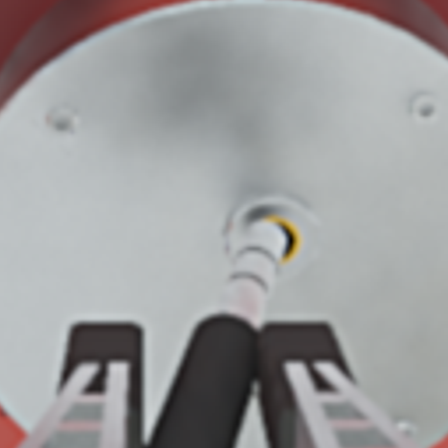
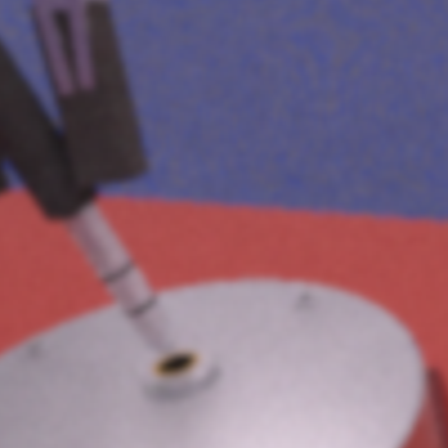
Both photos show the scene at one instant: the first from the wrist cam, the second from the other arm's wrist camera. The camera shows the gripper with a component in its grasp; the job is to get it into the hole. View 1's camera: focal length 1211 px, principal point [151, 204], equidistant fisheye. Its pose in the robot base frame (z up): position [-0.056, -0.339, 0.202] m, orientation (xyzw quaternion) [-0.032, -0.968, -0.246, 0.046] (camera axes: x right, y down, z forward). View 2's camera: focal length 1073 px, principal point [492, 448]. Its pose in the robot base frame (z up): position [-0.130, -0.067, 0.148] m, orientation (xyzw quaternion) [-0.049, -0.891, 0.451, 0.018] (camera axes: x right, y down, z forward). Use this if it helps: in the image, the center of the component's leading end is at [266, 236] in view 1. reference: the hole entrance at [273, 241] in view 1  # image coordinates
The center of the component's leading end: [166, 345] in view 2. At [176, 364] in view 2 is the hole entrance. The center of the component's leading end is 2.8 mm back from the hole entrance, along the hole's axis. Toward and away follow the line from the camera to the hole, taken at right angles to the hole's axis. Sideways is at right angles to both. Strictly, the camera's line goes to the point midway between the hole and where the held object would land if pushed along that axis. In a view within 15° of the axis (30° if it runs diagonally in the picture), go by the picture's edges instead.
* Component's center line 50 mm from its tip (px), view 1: [194, 438]
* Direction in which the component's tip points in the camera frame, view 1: [0.25, -0.46, 0.85]
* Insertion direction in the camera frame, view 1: [0.02, -0.48, 0.88]
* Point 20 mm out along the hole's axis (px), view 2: [141, 268]
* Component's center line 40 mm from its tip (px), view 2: [38, 154]
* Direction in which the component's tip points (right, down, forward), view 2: [0.36, 0.74, 0.57]
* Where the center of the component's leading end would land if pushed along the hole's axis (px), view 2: [171, 358]
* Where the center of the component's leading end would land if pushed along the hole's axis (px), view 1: [264, 227]
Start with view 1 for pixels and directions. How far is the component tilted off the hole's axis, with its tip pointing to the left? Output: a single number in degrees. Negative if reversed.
-13
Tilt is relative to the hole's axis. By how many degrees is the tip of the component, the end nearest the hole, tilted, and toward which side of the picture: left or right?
13° to the right
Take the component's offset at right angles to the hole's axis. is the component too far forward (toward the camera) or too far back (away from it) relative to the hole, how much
too far forward, 2.8 mm
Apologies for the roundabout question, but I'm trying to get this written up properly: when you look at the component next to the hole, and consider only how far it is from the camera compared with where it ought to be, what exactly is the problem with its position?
It's too close to the camera
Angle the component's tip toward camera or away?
toward
